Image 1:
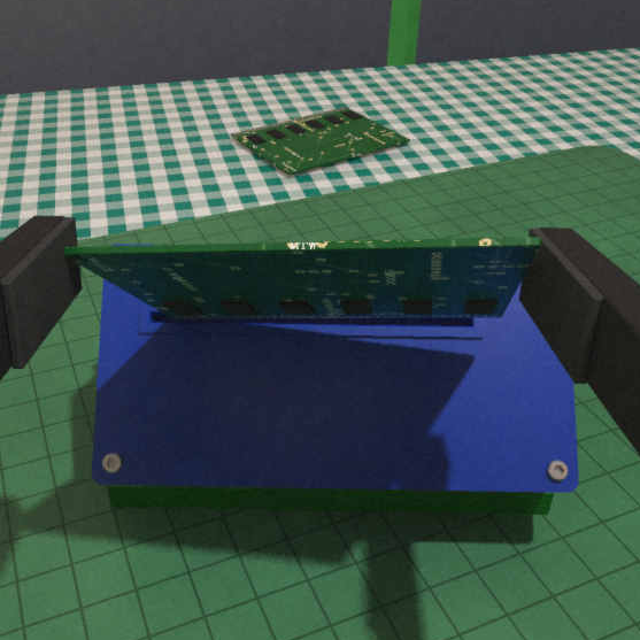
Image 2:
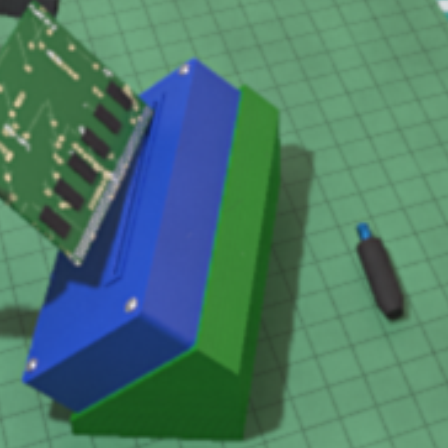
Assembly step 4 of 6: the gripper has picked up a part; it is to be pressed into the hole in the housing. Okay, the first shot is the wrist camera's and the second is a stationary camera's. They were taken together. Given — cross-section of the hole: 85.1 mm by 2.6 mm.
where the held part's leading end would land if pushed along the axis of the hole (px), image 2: (133, 192)
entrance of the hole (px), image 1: (311, 319)
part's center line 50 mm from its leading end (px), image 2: (18, 94)
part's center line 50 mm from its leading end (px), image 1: (300, 266)
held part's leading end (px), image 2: (118, 183)
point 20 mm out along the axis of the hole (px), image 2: (94, 154)
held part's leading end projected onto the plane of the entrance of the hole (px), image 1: (329, 319)
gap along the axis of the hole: 7 mm
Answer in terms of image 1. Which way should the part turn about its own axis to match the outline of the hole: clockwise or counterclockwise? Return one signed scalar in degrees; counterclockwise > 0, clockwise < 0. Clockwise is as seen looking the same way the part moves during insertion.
+1
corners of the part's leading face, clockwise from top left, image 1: (180, 312), (493, 311), (493, 317), (180, 318)
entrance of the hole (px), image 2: (135, 182)
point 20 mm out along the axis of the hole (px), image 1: (312, 304)
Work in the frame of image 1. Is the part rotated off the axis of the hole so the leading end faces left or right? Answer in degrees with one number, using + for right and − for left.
+9
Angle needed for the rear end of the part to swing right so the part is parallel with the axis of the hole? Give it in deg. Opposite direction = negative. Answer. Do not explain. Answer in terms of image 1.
+9
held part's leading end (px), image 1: (330, 315)
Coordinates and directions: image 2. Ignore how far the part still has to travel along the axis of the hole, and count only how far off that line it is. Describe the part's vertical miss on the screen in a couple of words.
Too far down
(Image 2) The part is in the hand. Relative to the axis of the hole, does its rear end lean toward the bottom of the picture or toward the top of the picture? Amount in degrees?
up, 7°
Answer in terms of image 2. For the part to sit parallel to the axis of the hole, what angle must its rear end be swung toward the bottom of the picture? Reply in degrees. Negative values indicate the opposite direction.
+7
